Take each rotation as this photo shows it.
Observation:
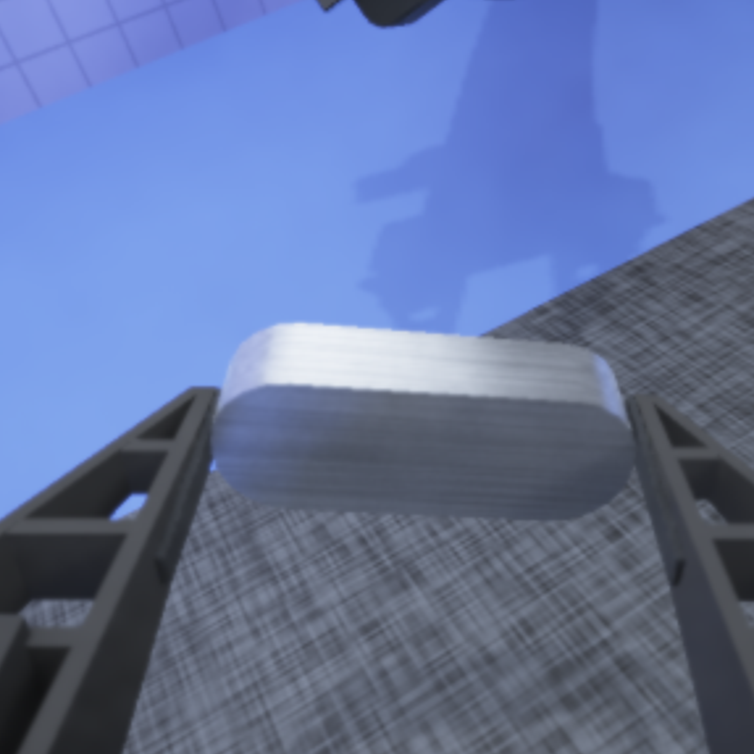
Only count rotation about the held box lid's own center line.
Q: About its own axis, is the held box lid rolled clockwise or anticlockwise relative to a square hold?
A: clockwise
